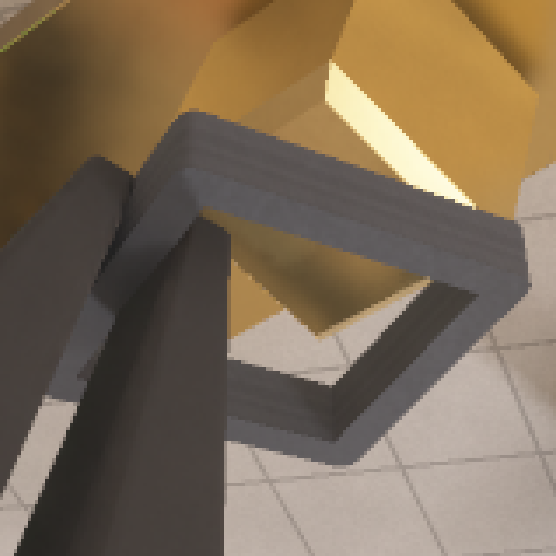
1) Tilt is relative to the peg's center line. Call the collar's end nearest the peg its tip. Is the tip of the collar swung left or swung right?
It's swung left.
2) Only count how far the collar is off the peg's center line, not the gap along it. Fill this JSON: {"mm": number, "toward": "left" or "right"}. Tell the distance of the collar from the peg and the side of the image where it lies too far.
{"mm": 2.1, "toward": "left"}
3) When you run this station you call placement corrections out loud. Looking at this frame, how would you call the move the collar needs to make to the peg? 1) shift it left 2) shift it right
2
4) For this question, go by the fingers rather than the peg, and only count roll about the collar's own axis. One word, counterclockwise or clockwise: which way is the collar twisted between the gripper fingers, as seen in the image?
counterclockwise
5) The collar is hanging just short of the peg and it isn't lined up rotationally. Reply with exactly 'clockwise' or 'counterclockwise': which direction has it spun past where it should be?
counterclockwise
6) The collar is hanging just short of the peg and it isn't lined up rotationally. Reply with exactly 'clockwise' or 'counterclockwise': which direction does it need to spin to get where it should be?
clockwise
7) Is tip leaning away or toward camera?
toward
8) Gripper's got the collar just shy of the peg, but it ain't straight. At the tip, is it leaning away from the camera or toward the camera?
Toward
